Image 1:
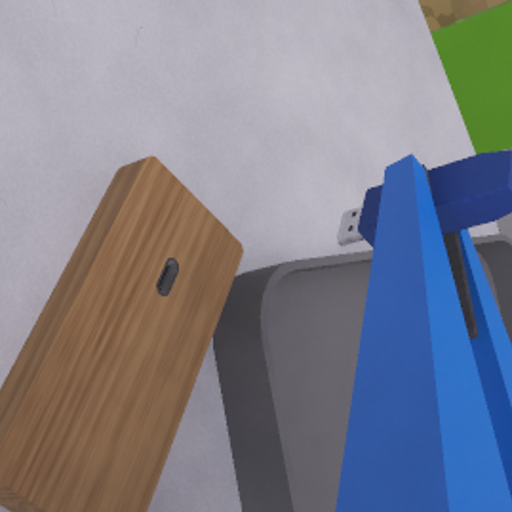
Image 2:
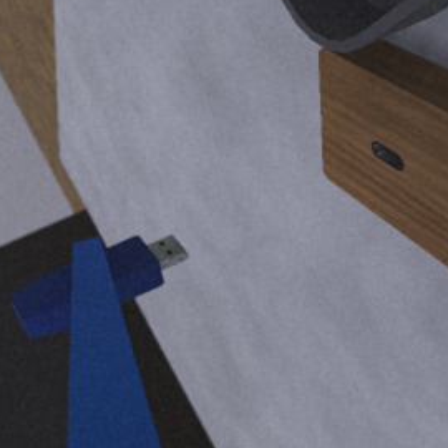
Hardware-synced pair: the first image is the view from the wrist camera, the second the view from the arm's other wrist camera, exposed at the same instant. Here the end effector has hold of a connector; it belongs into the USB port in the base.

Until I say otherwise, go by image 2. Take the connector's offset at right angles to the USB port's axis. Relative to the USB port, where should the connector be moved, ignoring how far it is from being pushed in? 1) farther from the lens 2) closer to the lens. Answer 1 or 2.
2
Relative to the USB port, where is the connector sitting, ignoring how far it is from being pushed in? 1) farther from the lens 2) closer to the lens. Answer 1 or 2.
1
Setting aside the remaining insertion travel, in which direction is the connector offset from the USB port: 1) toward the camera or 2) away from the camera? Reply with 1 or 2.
2
